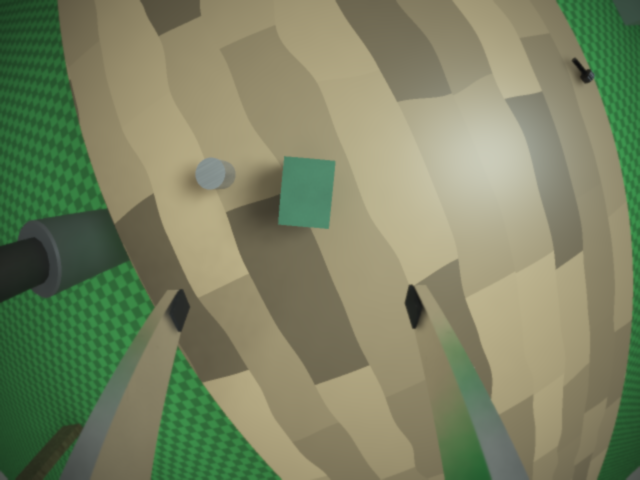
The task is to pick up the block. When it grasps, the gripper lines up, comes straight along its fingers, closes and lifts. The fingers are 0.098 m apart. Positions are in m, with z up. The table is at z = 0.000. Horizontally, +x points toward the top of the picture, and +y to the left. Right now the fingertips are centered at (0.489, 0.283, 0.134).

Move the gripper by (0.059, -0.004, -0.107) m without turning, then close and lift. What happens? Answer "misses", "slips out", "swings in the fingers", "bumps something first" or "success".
success

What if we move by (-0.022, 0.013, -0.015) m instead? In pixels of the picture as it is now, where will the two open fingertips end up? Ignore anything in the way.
(180, 325) and (368, 325)

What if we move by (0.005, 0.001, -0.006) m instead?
(187, 284) and (400, 279)

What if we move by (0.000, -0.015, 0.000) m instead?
(218, 299) and (437, 292)

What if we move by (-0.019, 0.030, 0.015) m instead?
(125, 343) and (340, 352)
